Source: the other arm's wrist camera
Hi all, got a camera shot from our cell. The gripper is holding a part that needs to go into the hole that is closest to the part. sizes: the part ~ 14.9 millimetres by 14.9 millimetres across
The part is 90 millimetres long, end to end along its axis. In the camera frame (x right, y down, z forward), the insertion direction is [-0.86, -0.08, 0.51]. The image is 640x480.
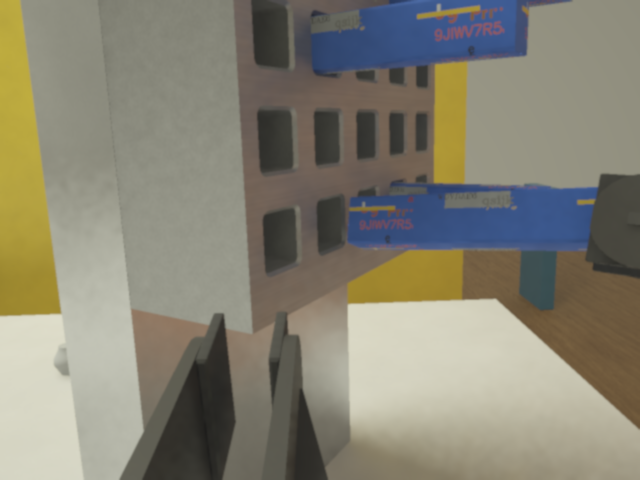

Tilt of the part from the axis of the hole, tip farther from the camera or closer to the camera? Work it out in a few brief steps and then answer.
Tip at (357, 224)
50 mm back along its center line: (519, 221)
If it were straight, that would be at (517, 235)
The difference has a component of 2.2 px farther from the camera
At about 0.7 px/mm, that's 2.2 / 0.7 = 3.1 mm
Its back end leans asin(3.1 / 50) = 4° that way, so its tip points closer to the camera
Answer: closer
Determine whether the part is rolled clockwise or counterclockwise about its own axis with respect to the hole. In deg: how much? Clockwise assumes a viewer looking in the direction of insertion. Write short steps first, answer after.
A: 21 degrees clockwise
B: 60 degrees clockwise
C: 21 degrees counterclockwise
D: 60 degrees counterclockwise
Across its tip, its midline runs from (356, 246) to (359, 201)
Matched to the hole, that would run from (359, 246) to (355, 201)
So it's rolled about 21° clockwise
Answer: A
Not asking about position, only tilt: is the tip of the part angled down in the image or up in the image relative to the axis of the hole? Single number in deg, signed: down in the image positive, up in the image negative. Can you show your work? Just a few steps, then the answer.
Tip at (357, 224)
50 mm back along its center line: (519, 221)
If it were straight, that would be at (517, 235)
The difference has a component of 14.4 px up in the image
At about 3.54 px/mm, that's 14.4 / 3.54 = 4.1 mm
Its back end leans asin(4.1 / 50) = 5° that way, so its tip points down in the image
Answer: 5
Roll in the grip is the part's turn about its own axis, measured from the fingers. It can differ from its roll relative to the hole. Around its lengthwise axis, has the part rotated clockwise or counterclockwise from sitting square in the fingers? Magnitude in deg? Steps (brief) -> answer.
Across its tip, its midline runs from (356, 246) to (359, 201)
Square in the fingers, that would run from (356, 246) to (359, 201)
So it's rolled about 0°
Answer: 0 degrees
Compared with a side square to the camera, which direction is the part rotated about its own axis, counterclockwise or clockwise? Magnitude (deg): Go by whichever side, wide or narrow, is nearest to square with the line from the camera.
clockwise, 12 degrees
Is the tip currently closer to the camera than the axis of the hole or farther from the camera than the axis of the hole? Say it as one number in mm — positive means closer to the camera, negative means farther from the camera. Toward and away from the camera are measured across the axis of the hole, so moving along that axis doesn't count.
-7.4
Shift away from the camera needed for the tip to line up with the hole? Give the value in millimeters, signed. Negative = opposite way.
-7.4
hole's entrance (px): (331, 224)
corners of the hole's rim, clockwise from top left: (318, 202), (343, 195), (344, 243), (319, 253)
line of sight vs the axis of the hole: 60 degrees
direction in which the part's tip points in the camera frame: [-0.89, 0.00, 0.46]
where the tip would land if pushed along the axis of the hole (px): (343, 222)
